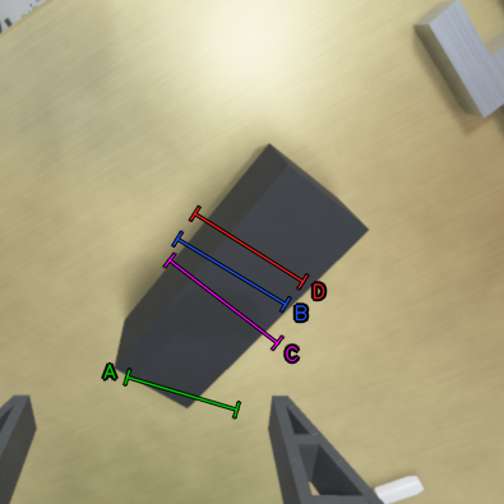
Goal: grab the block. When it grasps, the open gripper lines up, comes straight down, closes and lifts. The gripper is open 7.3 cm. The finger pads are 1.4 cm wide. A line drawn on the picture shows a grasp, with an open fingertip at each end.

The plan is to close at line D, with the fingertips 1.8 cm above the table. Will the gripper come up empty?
No
